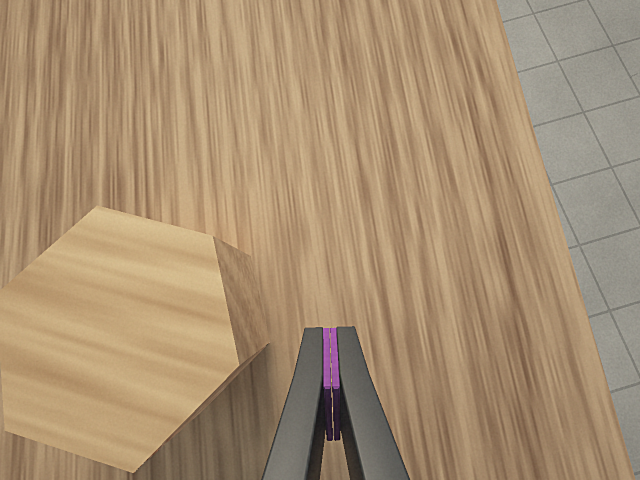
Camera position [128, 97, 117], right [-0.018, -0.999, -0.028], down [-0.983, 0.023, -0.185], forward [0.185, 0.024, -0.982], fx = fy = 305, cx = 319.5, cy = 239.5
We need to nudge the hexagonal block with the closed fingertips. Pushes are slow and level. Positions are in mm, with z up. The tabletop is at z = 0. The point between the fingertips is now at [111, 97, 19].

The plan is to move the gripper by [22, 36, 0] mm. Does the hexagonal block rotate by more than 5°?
Yes.

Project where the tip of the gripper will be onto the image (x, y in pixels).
[216, 282]

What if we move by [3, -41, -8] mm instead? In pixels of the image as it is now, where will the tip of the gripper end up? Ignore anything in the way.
[455, 337]

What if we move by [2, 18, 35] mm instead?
[241, 379]

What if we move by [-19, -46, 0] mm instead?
[490, 419]
